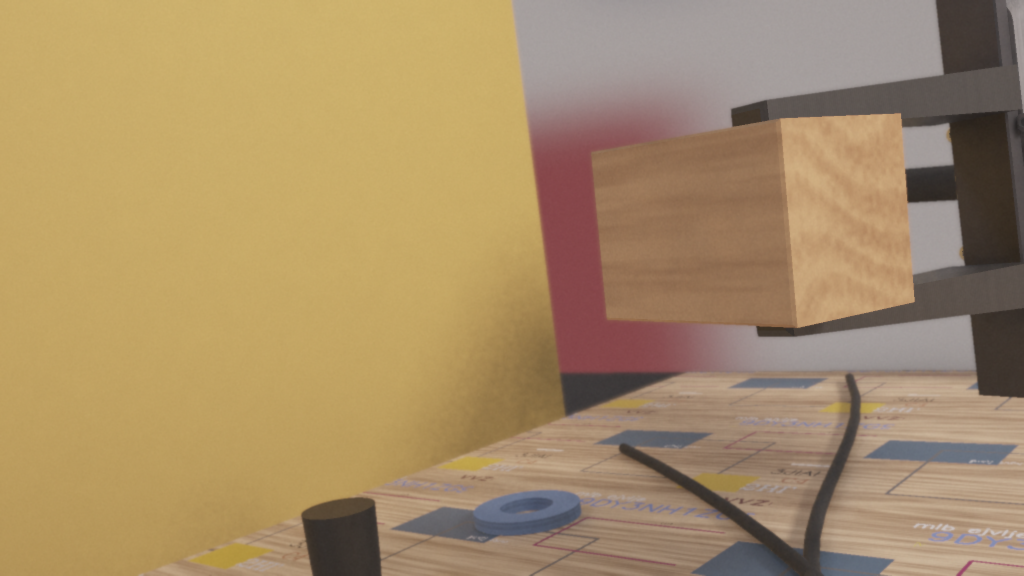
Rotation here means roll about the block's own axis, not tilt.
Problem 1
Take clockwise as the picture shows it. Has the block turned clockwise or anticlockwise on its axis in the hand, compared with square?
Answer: clockwise
